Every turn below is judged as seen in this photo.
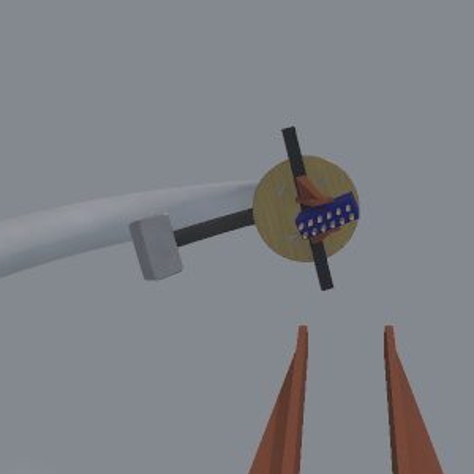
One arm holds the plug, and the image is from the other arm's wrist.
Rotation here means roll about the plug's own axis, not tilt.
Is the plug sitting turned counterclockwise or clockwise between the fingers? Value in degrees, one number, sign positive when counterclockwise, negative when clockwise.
9
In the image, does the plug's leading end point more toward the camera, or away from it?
toward
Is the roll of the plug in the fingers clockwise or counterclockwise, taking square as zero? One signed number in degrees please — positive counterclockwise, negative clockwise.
9
